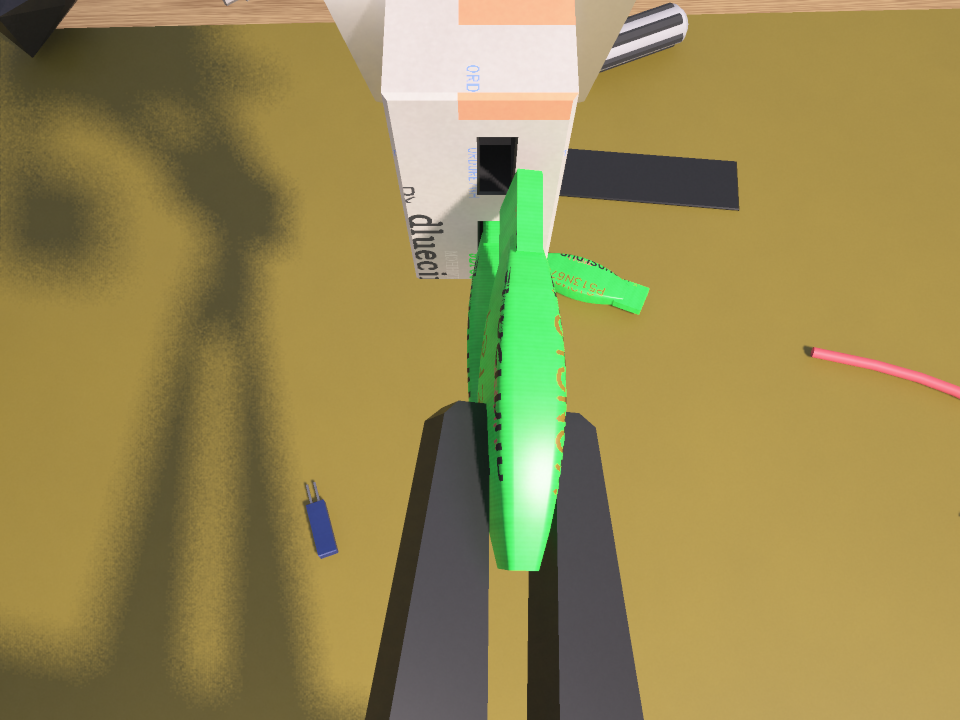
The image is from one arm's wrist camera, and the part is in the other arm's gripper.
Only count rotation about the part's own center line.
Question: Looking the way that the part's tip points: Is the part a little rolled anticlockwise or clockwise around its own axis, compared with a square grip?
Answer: Anticlockwise
